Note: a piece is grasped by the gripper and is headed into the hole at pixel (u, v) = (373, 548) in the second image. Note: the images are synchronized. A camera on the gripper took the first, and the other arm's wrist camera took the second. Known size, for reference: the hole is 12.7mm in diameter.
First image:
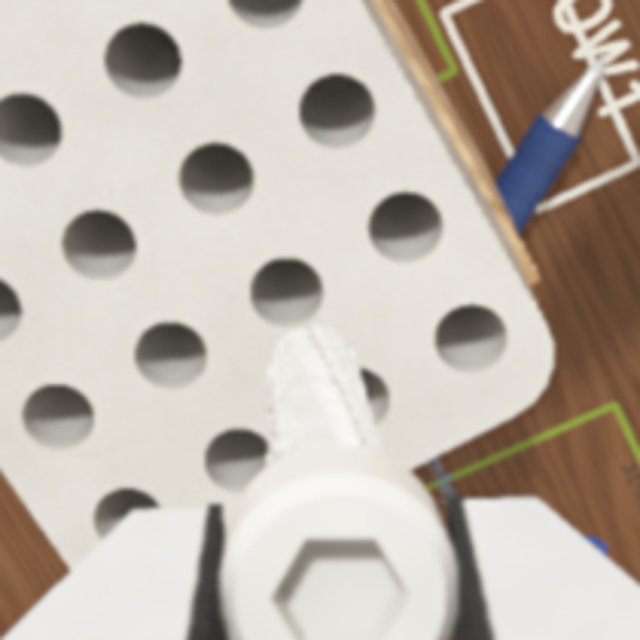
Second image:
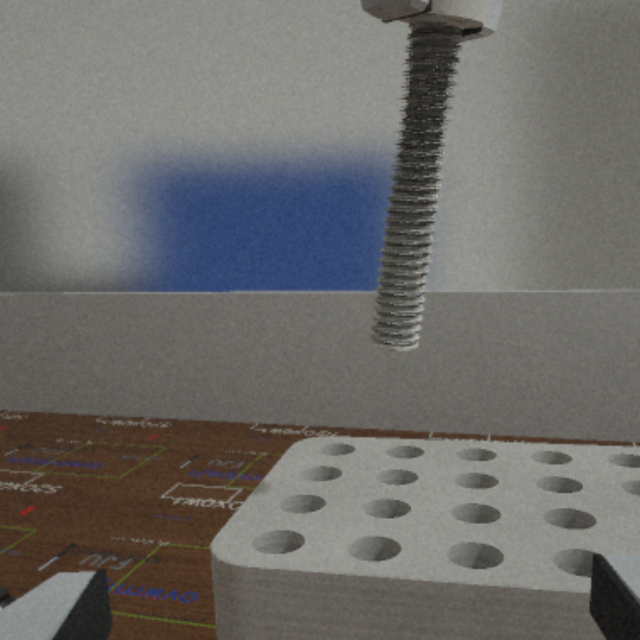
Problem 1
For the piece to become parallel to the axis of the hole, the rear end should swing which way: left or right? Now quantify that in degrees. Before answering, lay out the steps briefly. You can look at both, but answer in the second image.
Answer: Tip at [394, 343]
50 mm back along its center line: [424, 119]
If it were straight, that would be at [391, 121]
The difference has a component of 31.1 px right
At about 4.64 px/mm, that's 31.1 / 4.64 = 6.7 mm
Its rear end leans asin(6.7 / 50) = 8° that way, so its tip points left
Answer: 8° left

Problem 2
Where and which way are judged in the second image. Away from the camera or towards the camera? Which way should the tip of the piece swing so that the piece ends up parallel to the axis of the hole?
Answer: Towards

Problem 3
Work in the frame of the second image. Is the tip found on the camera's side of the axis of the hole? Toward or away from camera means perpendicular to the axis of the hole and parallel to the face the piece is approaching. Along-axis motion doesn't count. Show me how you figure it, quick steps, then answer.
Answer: The second image: tip at [394, 343], hole at [373, 548]
The first image: tip at [313, 367], hole at [405, 227]
Let g be the gap along the axis, d the offset away from the second image's camera, and s the offset to the right in the second image
s ≈ 5.4 mm
In the second image it looks 47.3 mm out along the axis: 0.89 g + 0.45 d - 0.01 s = 47.3
In the first image it looks -16.2 mm across the axis (right is positive): -0.91 d - 0.42 s = -16.2
Solving: g = 45.5 mm, d = 15.3 mm
Answer: No
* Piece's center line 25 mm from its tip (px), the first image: [319, 416]
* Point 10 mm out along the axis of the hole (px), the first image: [409, 246]
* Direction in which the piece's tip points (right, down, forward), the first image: [-0.02, -0.07, 1.00]
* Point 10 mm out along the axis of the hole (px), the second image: [373, 508]
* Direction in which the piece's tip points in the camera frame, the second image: [-0.09, 0.93, 0.36]
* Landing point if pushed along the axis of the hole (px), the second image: [395, 520]
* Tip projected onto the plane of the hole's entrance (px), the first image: [313, 256]
